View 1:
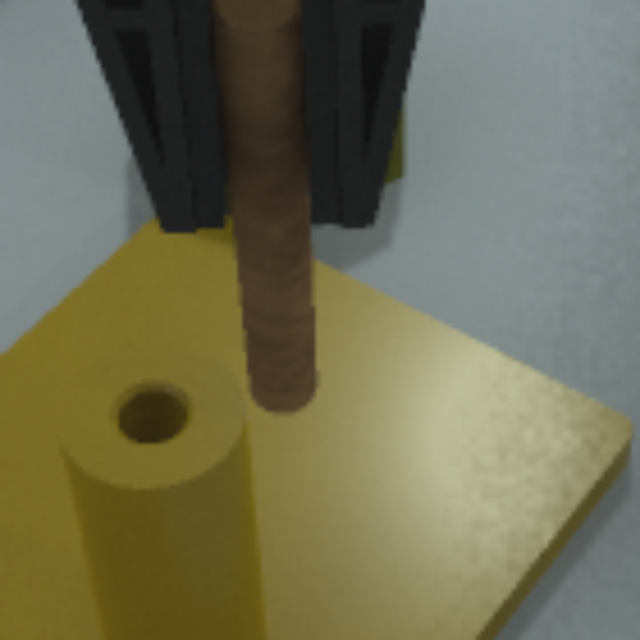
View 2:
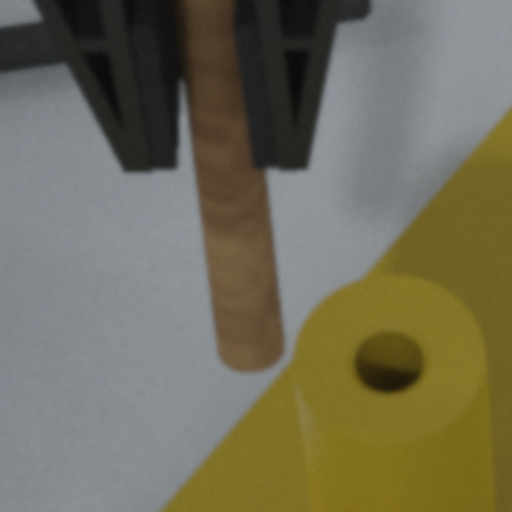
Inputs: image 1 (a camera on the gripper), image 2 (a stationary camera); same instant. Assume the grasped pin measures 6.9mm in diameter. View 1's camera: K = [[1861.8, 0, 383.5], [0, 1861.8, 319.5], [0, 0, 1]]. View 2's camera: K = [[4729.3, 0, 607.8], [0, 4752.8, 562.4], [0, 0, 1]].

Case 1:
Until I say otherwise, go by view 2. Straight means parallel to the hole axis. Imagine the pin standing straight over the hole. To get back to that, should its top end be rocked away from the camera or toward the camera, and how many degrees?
Toward the camera, 11 degrees.
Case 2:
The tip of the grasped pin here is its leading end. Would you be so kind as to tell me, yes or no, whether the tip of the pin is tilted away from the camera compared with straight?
No
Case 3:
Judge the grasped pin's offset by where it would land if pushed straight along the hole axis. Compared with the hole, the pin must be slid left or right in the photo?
Right
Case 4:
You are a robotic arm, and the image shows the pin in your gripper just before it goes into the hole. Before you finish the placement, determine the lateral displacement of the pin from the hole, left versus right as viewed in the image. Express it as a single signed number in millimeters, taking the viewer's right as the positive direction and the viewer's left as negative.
-13.5 mm
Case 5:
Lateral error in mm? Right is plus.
-13.5 mm
